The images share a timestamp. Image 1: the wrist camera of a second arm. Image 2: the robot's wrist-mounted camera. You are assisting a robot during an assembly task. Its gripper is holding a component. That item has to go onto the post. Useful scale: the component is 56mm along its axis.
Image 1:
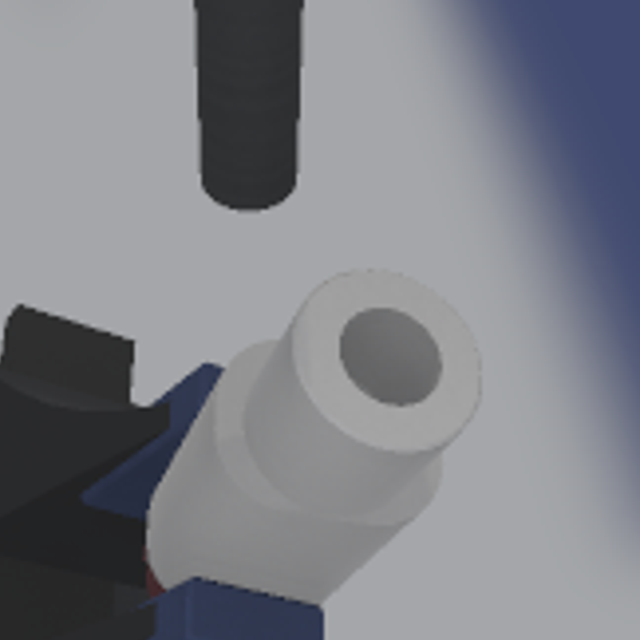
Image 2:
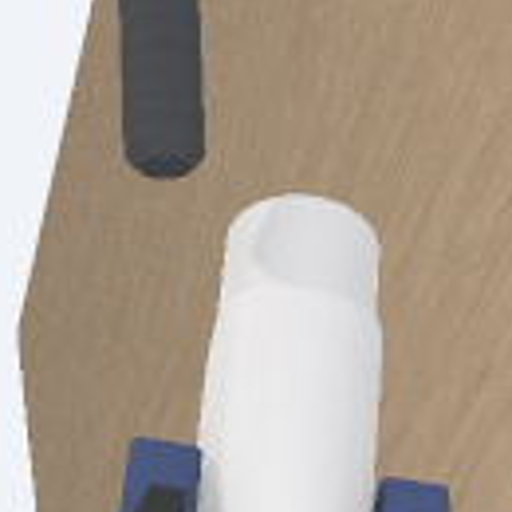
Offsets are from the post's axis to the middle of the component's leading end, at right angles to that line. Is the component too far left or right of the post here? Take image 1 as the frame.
right
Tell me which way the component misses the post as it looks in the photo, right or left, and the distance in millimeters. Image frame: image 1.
Right, 12 millimeters
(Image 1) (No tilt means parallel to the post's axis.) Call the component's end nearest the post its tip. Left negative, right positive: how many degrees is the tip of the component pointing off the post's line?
16°
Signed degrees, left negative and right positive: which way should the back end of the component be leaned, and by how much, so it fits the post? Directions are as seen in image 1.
+16°
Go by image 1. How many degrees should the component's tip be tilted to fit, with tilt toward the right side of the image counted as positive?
-16°
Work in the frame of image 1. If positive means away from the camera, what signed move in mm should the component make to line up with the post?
+14 mm
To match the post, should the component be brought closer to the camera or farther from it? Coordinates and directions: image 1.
Farther
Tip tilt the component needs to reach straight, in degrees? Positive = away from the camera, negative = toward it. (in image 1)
+9°
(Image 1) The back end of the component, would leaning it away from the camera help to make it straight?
No
